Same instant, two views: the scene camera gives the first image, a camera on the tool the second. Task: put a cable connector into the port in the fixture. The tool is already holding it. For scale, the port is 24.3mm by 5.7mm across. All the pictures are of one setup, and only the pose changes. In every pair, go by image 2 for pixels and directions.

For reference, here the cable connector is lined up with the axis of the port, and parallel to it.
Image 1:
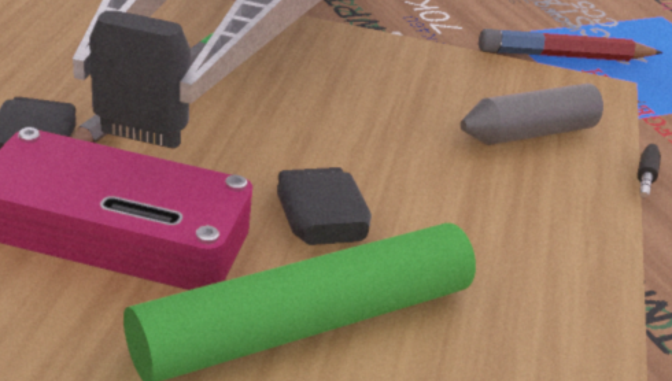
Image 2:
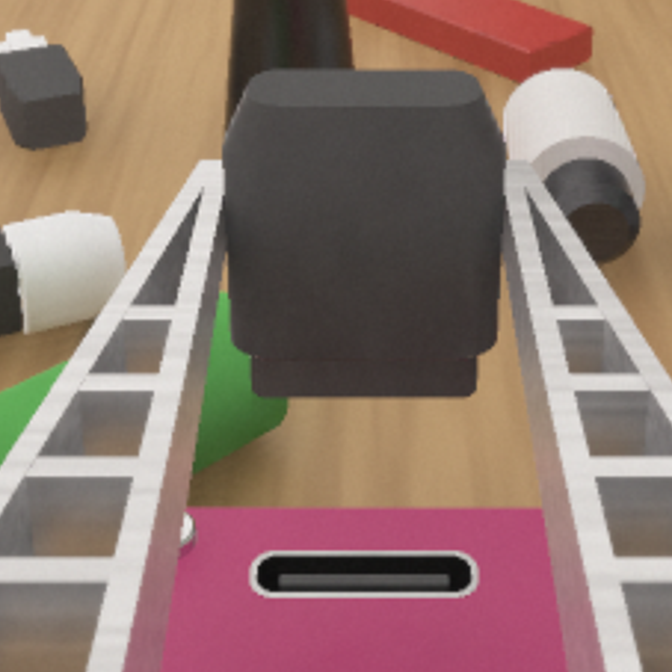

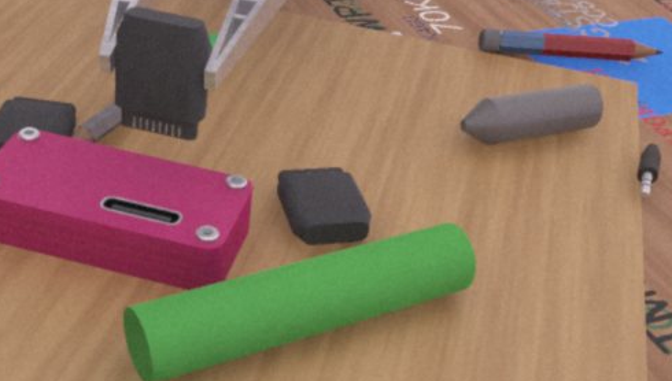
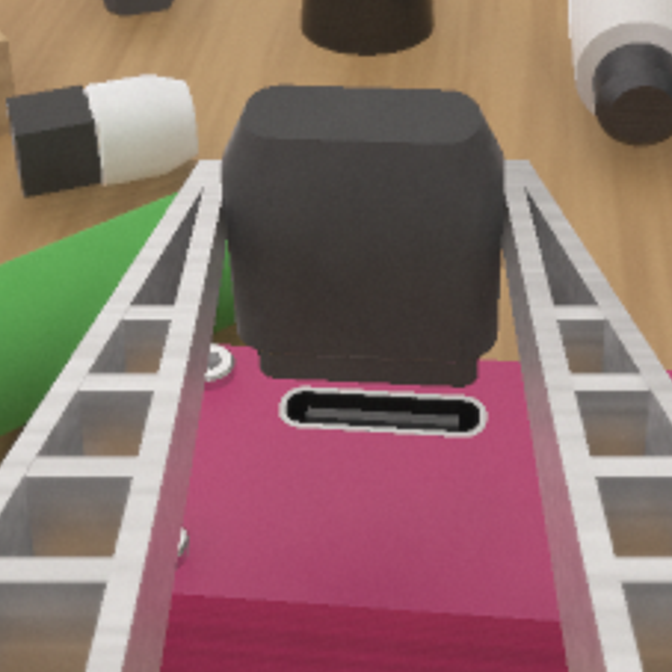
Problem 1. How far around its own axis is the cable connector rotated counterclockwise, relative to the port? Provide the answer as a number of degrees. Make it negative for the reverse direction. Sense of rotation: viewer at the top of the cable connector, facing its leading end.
1
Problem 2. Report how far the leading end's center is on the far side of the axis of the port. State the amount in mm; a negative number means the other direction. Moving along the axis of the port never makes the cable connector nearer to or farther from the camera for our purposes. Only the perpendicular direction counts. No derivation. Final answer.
-14.5

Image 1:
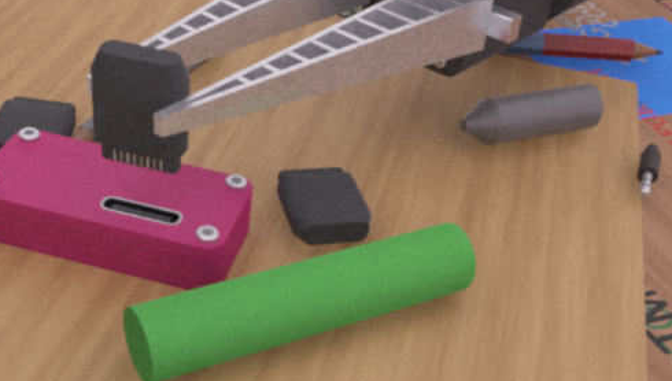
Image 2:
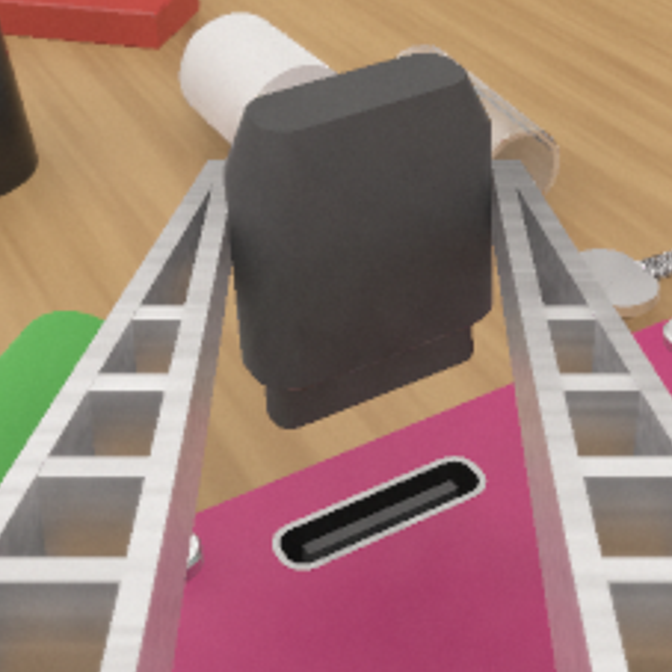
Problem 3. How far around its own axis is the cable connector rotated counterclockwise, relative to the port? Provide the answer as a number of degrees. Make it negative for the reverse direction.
0
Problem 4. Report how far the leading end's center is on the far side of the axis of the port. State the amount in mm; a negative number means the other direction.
0.1

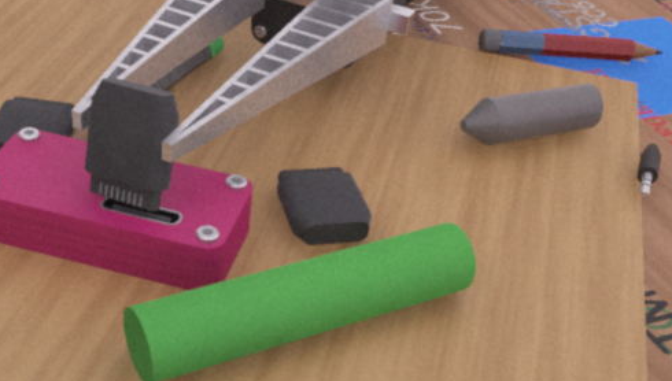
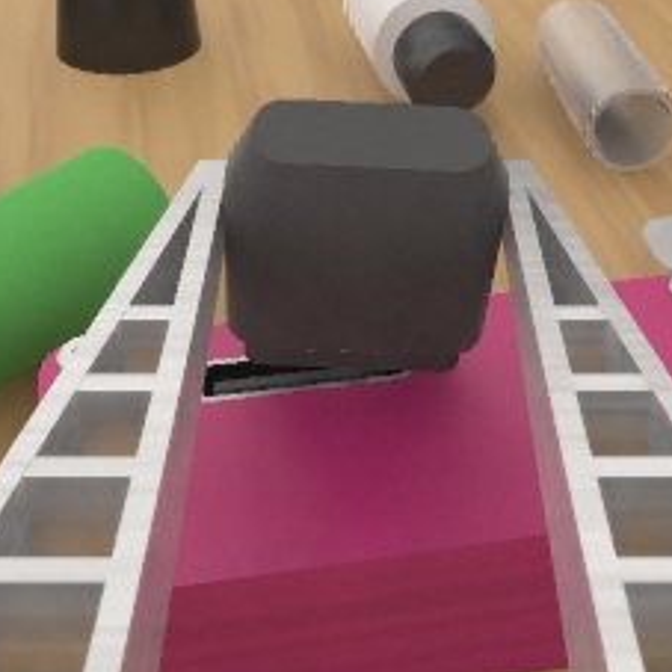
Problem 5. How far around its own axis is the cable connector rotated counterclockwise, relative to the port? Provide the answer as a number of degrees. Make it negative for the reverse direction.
-11
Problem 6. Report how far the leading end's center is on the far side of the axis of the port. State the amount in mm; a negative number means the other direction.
0.6
